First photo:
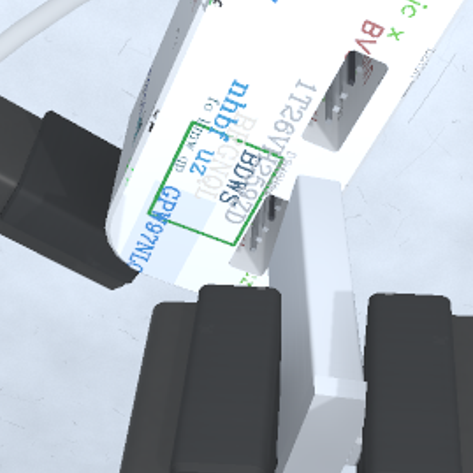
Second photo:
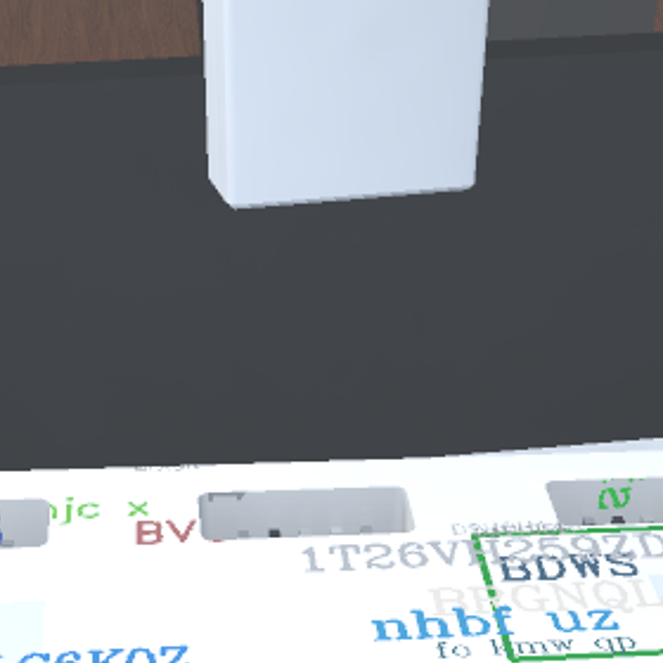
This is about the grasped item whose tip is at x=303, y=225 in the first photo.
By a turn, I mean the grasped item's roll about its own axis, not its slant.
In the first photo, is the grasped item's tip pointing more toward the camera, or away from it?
Away

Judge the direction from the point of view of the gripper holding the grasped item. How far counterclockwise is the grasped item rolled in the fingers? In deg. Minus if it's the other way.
-13
